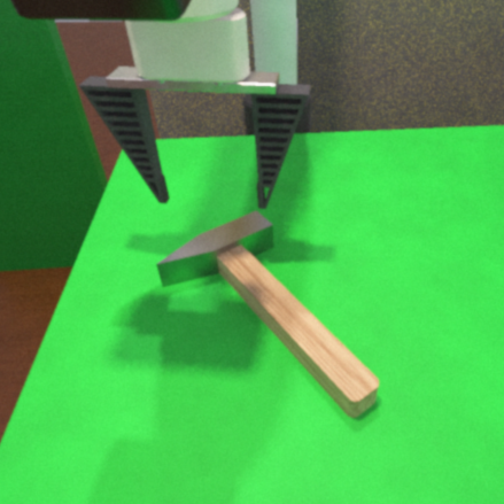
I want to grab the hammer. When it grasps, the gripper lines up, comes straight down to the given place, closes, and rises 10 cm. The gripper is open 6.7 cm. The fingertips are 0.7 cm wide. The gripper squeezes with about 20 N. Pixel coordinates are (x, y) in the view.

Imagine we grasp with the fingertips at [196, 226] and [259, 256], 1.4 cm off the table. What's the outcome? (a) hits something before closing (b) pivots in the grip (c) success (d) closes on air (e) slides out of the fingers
c
